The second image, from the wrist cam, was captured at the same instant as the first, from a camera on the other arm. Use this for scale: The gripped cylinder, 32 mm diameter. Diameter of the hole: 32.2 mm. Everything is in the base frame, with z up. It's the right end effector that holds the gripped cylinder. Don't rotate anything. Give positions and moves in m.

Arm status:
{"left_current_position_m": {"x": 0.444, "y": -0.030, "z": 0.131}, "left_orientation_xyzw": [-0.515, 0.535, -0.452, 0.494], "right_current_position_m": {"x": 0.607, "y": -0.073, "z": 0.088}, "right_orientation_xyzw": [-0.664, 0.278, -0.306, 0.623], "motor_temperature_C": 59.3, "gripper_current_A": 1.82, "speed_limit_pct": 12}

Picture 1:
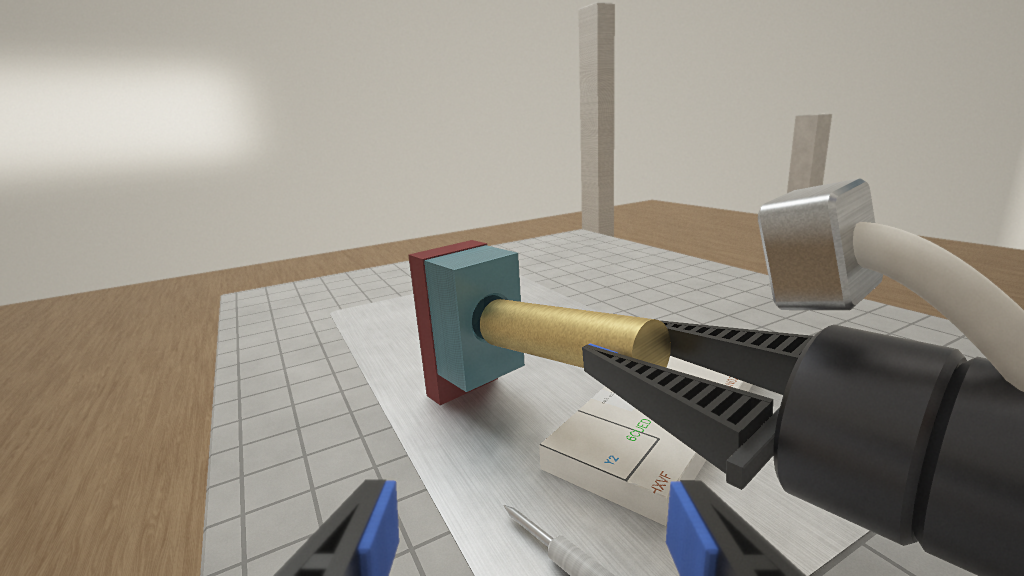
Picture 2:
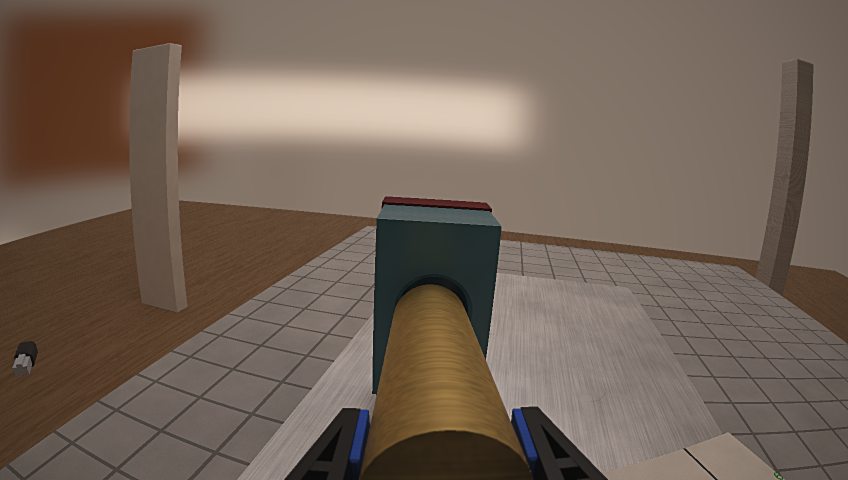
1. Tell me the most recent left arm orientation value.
[-0.515, 0.535, -0.452, 0.494]
